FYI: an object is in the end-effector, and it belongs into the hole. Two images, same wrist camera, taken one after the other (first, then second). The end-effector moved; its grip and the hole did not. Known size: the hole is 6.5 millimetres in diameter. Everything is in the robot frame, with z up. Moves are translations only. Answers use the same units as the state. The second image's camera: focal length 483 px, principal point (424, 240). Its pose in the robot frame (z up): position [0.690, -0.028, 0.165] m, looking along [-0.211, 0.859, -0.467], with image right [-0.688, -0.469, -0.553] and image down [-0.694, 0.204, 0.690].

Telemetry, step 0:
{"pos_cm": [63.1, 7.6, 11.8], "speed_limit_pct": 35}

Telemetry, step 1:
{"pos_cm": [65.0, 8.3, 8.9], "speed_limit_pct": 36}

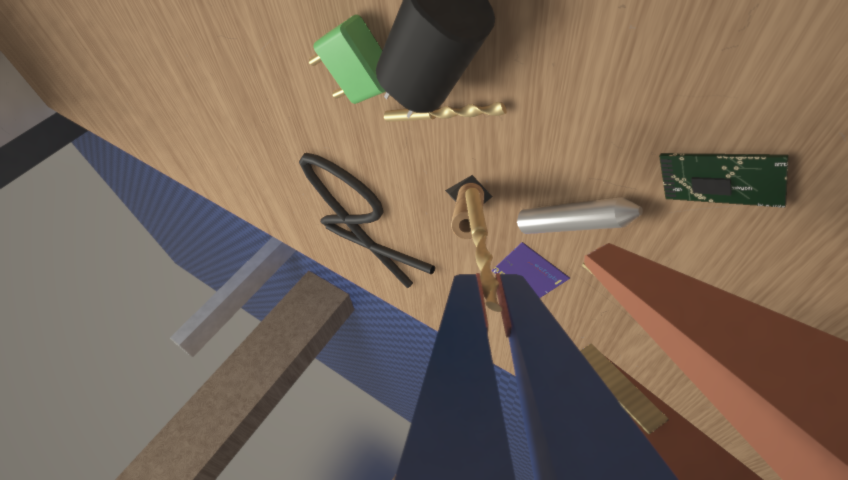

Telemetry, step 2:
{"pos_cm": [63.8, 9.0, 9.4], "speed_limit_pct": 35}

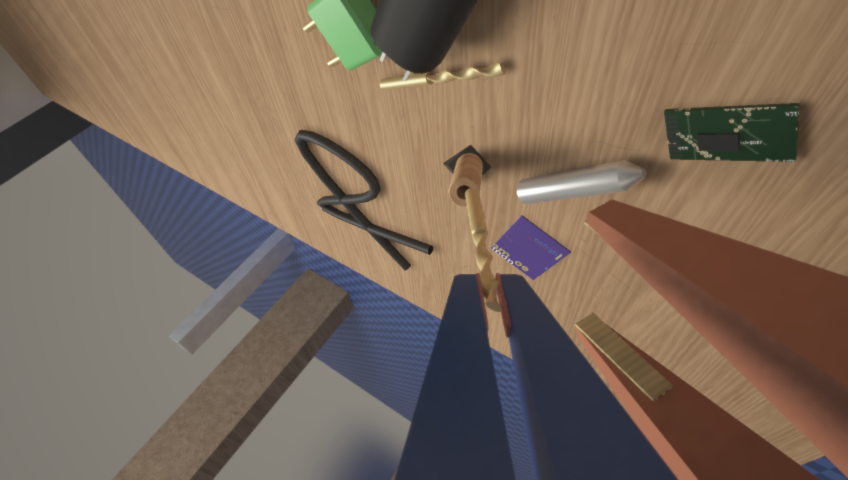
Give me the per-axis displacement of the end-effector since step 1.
[-1.2, 0.7, 0.5]
